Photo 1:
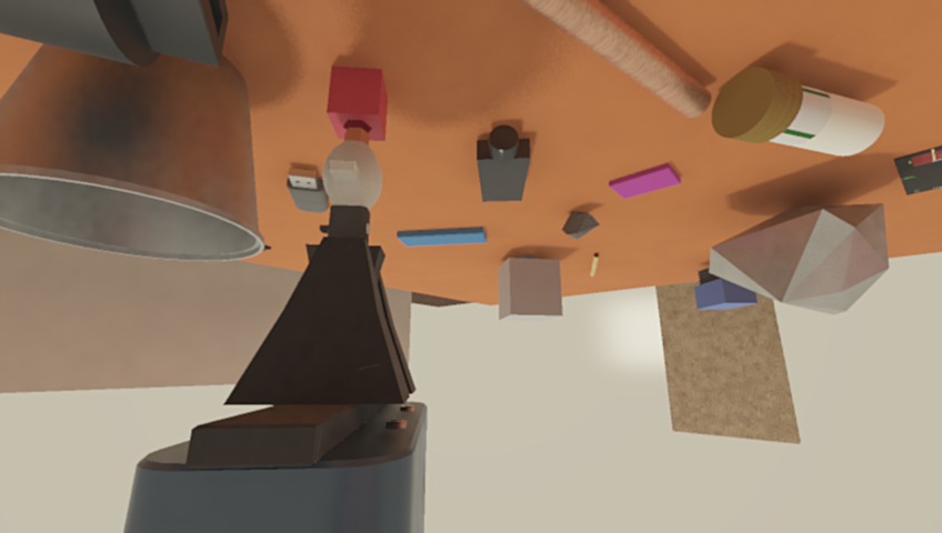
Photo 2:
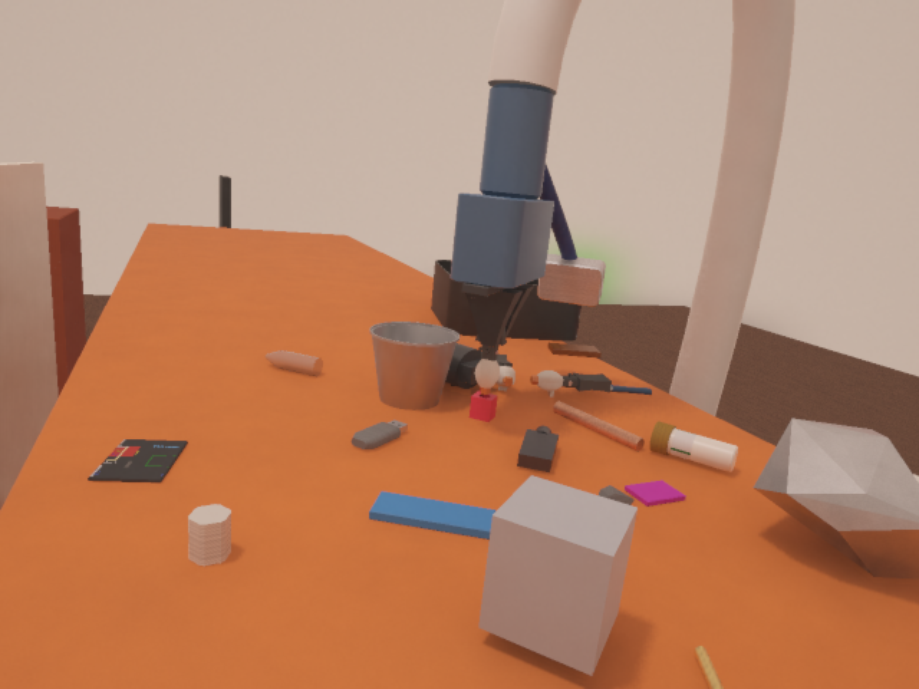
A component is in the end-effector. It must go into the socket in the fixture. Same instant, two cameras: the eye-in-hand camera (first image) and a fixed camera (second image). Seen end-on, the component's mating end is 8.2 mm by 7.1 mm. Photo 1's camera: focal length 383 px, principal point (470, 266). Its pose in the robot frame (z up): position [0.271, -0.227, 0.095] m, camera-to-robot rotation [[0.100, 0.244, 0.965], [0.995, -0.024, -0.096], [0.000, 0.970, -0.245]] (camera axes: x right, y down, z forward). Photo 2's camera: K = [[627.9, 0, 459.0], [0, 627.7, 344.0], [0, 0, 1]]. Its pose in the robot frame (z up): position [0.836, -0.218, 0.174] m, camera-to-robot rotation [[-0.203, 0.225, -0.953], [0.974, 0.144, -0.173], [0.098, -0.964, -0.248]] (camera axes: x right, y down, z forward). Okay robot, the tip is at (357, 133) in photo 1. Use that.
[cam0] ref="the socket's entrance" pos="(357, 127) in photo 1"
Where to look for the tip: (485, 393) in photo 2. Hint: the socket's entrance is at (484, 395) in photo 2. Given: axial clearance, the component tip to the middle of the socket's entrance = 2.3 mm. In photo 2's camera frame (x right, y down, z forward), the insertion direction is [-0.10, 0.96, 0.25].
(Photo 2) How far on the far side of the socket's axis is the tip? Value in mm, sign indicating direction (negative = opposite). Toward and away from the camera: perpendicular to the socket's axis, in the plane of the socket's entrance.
0
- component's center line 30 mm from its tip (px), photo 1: (350, 217)
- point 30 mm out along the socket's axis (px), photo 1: (350, 210)
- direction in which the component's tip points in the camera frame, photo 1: [0.00, -0.97, 0.24]
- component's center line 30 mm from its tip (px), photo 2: (489, 355)
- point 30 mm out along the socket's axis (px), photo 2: (488, 358)
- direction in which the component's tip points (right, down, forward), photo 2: [-0.10, 0.96, 0.25]
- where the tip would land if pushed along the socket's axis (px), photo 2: (484, 395)
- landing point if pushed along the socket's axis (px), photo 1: (357, 127)
